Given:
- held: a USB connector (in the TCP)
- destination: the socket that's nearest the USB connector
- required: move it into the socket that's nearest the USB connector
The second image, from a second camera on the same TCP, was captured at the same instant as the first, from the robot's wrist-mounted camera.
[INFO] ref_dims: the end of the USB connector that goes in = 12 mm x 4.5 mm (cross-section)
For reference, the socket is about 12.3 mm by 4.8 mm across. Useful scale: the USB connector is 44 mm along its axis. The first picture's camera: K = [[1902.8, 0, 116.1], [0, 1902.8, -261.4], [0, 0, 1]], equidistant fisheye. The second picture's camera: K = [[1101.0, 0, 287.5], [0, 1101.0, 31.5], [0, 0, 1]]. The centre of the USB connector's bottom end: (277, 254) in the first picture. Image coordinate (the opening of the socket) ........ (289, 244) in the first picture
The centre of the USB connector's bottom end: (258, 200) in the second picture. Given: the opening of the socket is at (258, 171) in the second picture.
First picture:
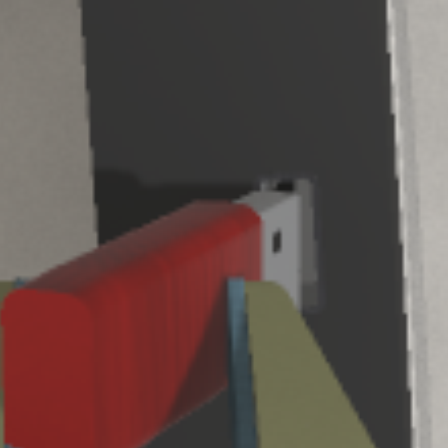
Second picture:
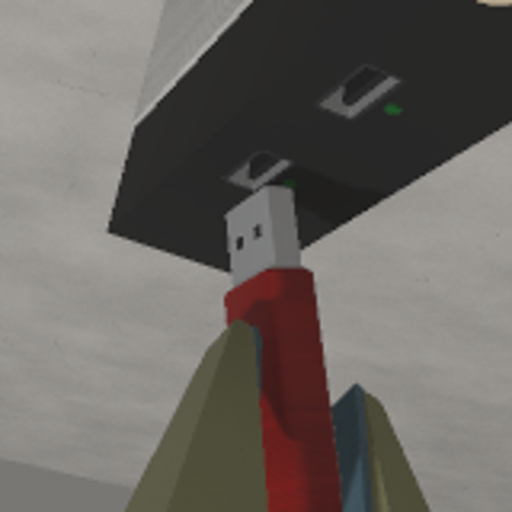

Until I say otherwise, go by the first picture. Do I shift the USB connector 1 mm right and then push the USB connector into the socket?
Not yet. Swing the USB connector's tail end 17° right and 3° up in the image, pivoting on its tip. Twist it 4° counterclockwise, as seen from its tail end. Then make that move, and push it straight in.
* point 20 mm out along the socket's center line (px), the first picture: (269, 286)
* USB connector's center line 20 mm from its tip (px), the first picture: (187, 307)
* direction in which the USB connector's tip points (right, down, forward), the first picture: [0.45, 0.02, 0.89]
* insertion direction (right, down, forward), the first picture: [0.17, 0.08, 0.98]
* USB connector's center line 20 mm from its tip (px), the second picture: (273, 339)
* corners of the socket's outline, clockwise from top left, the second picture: (226, 179), (261, 151), (291, 162), (255, 190)
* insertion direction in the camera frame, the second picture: [0.16, -0.82, 0.55]
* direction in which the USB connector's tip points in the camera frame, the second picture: [-0.12, -0.88, 0.46]
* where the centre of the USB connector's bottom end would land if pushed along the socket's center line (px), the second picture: (263, 172)
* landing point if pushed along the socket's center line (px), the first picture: (281, 245)
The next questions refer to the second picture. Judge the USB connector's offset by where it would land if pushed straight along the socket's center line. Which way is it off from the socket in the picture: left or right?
Right
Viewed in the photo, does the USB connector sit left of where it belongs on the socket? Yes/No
No
